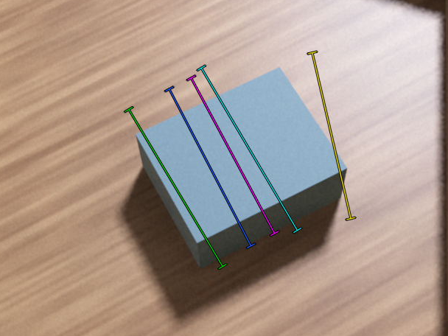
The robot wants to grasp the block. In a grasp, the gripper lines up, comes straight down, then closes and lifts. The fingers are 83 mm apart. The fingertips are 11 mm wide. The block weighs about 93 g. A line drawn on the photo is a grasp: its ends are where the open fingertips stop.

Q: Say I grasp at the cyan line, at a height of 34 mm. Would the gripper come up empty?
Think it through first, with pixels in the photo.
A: Open fingertips: (201, 68) and (297, 230)
Way in: clear.
Between the pads: nothing. They close 6 mm short of it.
Answer: Yes.
